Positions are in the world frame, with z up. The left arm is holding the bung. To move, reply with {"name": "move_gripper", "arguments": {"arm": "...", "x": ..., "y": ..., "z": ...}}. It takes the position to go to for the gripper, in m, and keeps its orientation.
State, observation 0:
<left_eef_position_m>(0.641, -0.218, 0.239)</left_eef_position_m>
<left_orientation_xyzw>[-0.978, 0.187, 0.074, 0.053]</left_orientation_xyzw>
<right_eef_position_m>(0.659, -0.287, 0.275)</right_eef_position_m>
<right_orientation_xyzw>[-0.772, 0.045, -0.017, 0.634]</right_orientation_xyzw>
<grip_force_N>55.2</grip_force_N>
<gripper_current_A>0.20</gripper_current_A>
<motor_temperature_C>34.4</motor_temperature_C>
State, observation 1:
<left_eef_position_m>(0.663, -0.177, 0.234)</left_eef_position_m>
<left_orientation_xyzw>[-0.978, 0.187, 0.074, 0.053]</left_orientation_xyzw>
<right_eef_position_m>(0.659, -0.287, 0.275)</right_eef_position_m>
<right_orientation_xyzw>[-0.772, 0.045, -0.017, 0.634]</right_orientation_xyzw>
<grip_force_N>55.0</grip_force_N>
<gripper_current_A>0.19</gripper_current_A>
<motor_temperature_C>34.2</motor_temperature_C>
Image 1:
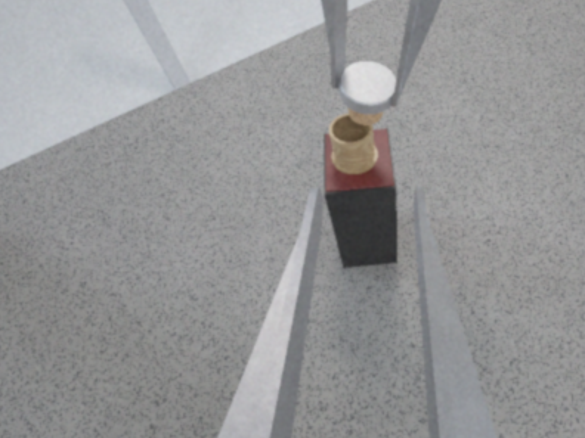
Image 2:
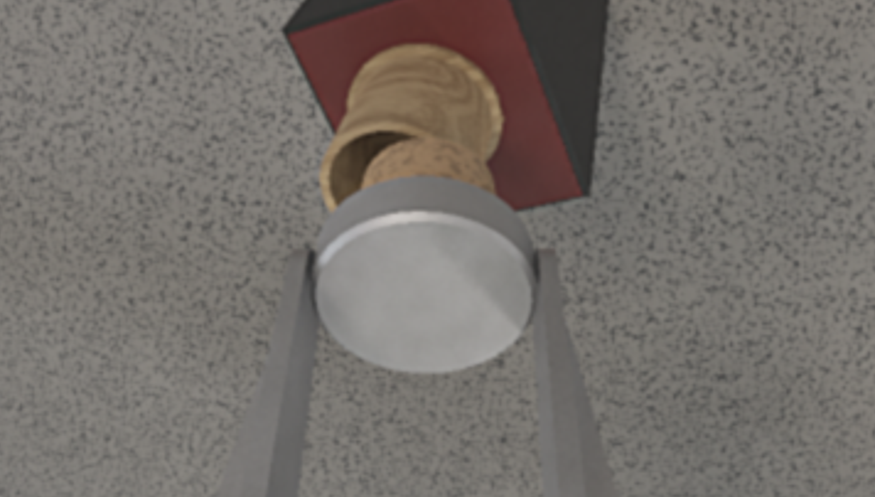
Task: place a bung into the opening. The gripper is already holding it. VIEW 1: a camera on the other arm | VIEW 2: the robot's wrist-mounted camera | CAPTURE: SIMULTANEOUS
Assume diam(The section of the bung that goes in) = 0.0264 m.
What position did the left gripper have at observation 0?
(0.641, -0.218, 0.239)
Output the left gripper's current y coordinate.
-0.177 m
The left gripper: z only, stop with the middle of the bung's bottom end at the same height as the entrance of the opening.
{"name": "move_gripper", "arguments": {"arm": "left", "x": 0.663, "y": -0.177, "z": 0.223}}
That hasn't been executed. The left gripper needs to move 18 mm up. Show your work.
Now at (0.663, -0.177, 0.234)
Move by (0.000, 0.000, 0.018)
x: 0.663 + 0.000 = 0.663
y: -0.177 + 0.000 = -0.177
z: 0.234 + 0.018 = 0.252
Answer: {"name": "move_gripper", "arguments": {"arm": "left", "x": 0.663, "y": -0.177, "z": 0.252}}
